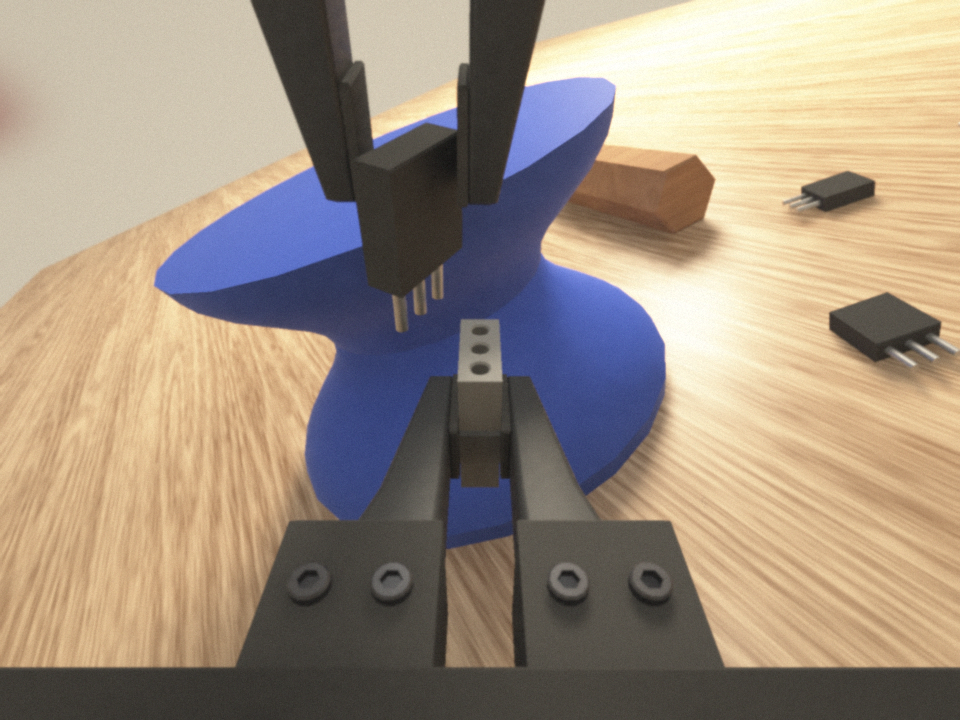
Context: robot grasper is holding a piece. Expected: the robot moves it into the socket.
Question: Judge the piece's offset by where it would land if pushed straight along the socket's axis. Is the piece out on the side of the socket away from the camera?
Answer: Yes
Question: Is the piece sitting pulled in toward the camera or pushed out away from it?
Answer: Pushed out away from the camera, 8.8 mm.
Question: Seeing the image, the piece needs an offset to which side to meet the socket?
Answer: The right
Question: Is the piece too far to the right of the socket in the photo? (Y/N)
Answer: N
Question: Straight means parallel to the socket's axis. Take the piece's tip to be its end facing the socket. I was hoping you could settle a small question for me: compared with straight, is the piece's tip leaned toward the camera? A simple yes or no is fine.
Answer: No
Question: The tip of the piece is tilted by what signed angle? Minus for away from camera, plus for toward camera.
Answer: -6°
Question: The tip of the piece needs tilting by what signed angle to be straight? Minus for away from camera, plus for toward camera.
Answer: +6°
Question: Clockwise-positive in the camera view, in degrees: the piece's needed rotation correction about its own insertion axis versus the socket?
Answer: -30°
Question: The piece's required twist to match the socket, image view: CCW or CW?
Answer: CCW
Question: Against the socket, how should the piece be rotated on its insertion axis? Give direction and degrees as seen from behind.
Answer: Anticlockwise 30°
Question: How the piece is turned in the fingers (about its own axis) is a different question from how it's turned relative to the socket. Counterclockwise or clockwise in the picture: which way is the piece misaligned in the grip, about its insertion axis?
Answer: clockwise
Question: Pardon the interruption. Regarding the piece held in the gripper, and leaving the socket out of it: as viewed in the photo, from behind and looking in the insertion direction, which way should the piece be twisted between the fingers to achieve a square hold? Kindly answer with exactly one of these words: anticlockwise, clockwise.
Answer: anticlockwise
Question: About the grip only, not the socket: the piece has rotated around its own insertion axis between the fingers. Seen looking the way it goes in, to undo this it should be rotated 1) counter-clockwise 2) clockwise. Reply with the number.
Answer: 1
